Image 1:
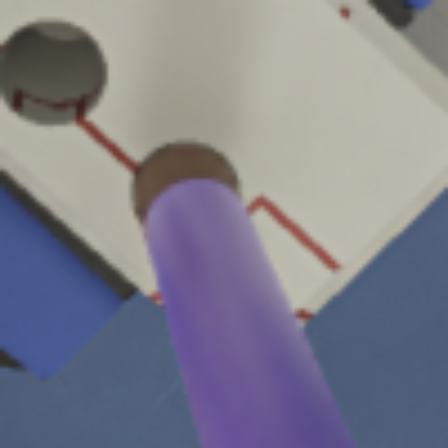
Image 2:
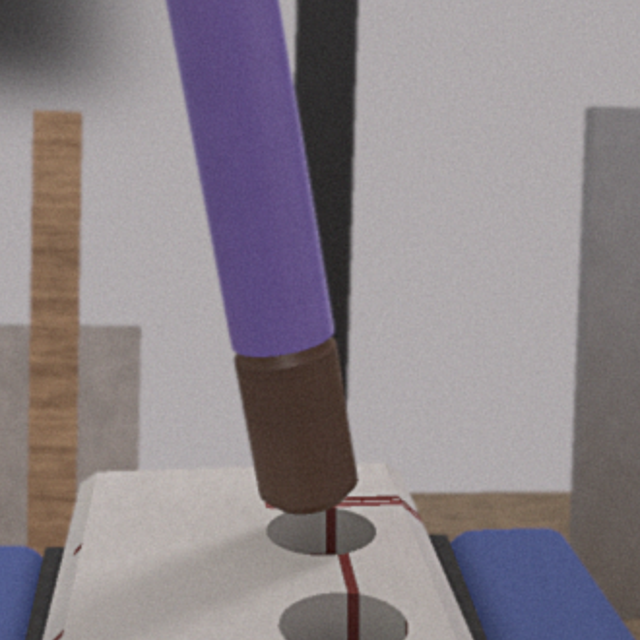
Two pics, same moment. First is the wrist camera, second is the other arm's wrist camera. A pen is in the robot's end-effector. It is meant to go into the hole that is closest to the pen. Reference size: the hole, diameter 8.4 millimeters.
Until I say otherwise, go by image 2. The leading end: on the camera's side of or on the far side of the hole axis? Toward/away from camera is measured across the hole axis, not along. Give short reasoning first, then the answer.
Image 2: leading end at [310, 497], hole at [321, 530]
Image 1: leading end at [183, 191], hole at [185, 193]
Let g be the gap along the axis, d the offset away from image 2's camera, and s the offset to the right in image 2
s ≈ -0.8 mm
In image 2 it looks 2.4 mm out along the axis: 0.9 g + 0.43 d = 2.4
In image 1 it looks -0.1 mm across the axis (right is positive): 0.68 d - 0.74 s = -0.1
Solving: g = 3.2 mm, d = -1.0 mm
So: Camera's side
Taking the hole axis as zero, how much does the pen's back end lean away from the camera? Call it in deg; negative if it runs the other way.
-2
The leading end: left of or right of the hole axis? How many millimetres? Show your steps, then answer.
Leading end at [310, 497], hole at [321, 530]
Gap along the axis ≈ 3.2 mm
Pushed straight in, it lands at [310, 536]
Its miss has a component of 10.3 px left
Scale that way ≈ 13.14 px/mm
Offset = 10.3 / 13.14 = 0.8 mm
So: 0.8 mm left
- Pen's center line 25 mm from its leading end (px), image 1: [213, 274]
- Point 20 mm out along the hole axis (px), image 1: [182, 291]
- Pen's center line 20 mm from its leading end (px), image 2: [265, 242]
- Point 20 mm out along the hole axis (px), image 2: [318, 277]
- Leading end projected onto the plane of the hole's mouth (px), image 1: [184, 177]
